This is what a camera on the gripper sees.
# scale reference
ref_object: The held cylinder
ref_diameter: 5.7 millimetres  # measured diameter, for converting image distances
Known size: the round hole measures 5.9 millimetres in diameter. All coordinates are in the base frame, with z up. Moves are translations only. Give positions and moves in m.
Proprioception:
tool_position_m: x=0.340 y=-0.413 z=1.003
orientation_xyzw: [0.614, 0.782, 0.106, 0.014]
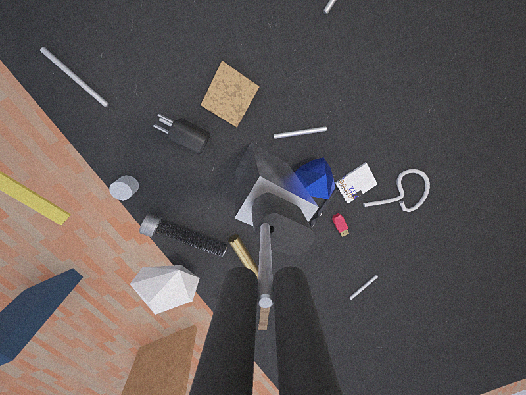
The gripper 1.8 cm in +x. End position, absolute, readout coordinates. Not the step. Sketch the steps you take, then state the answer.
Now at x=0.340 y=-0.413 z=1.003
Move by x=0.018 y=0.000 z=0.000
x: 0.340 + 0.018 = 0.358
y: -0.413 + 0.000 = -0.413
z: 1.003 + 0.000 = 1.003
Answer: x=0.358 y=-0.413 z=1.003
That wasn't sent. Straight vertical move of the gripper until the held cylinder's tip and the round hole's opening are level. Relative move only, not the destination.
x=0.000 y=0.000 z=-0.004
